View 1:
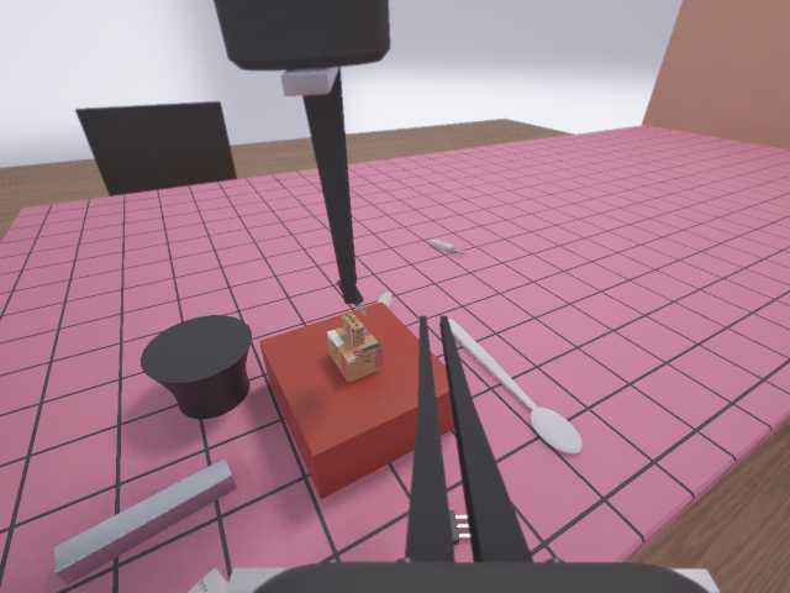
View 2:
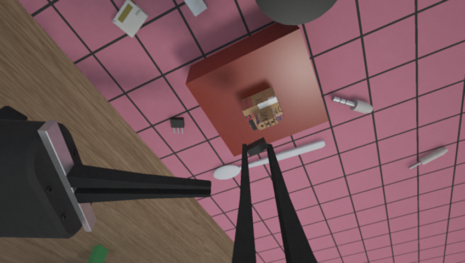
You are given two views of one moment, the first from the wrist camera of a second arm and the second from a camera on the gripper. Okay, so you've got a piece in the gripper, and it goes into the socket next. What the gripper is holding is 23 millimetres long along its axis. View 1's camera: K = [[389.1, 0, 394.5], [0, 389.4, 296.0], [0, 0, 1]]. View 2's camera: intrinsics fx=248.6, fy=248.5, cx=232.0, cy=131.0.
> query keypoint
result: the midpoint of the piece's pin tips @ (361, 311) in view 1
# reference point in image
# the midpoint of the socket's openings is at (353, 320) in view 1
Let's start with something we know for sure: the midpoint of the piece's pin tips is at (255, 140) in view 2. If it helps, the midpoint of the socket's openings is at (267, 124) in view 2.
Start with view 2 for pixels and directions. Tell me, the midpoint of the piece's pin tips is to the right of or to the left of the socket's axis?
left

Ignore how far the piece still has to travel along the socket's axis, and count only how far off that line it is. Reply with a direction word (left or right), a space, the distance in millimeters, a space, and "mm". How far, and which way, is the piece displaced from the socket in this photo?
left 13 mm

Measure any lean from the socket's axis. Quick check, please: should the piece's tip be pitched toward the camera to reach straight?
Yes

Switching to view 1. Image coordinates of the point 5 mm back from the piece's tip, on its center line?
(358, 305)

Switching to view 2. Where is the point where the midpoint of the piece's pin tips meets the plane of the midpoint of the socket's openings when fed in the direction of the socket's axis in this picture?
(253, 129)

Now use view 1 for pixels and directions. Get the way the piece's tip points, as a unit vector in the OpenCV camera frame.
[0.36, 0.74, 0.57]

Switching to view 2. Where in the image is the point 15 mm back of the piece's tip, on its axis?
(256, 146)

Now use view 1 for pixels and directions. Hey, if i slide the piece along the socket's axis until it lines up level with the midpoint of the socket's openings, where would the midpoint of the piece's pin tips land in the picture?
(362, 331)

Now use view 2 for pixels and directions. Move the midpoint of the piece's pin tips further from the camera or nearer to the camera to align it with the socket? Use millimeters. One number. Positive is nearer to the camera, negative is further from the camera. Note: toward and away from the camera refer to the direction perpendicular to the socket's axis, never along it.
3

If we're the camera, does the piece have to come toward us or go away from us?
toward us

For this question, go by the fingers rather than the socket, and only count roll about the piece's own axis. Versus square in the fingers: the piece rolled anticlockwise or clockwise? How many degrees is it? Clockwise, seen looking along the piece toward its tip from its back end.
anticlockwise, 29°

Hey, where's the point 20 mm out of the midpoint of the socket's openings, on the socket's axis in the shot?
(270, 137)

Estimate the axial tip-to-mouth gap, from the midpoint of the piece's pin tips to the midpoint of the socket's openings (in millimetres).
16 mm

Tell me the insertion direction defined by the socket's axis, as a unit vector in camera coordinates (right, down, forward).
[-0.03, -0.60, 0.80]

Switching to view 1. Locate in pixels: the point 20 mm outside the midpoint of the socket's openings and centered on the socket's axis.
(351, 295)
